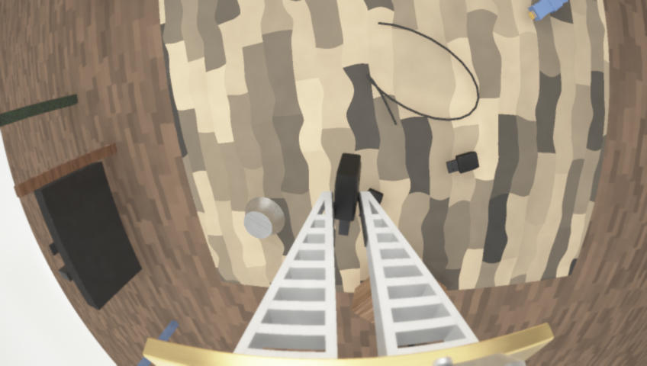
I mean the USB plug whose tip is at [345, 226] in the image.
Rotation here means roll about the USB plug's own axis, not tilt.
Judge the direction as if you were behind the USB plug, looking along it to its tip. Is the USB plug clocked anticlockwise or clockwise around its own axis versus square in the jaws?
Clockwise

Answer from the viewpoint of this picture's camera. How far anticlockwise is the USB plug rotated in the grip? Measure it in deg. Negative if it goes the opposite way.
-12

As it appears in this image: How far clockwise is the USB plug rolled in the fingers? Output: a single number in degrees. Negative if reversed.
12

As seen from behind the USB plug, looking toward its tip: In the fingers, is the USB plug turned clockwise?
Yes
